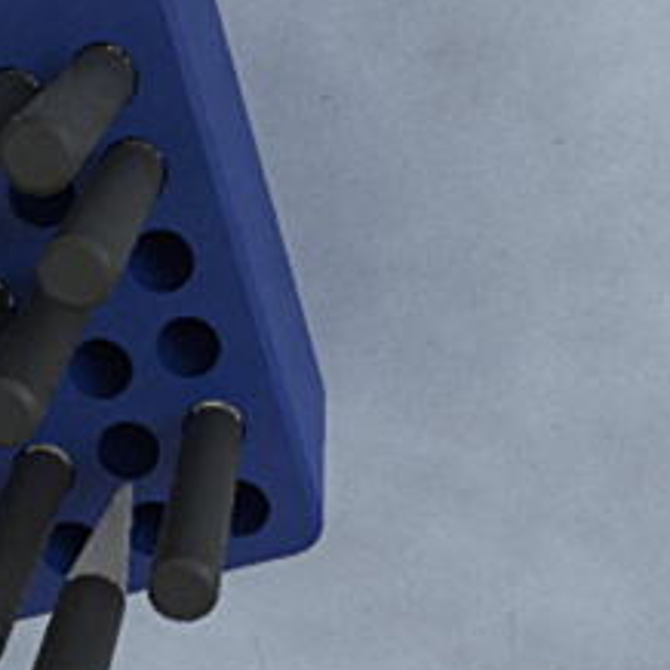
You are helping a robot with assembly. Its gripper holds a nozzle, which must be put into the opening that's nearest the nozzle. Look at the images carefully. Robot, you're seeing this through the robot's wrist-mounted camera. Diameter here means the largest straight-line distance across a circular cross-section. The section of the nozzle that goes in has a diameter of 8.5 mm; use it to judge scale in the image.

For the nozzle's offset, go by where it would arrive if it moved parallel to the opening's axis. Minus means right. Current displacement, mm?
-1.4 mm
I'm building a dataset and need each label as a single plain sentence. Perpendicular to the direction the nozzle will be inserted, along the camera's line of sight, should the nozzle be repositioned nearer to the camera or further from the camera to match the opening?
It should be repositioned nearer to the camera.
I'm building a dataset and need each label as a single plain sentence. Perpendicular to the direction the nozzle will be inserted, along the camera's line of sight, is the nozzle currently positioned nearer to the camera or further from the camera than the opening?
It is positioned further from the camera.
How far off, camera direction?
3.0 mm too far from the camera.
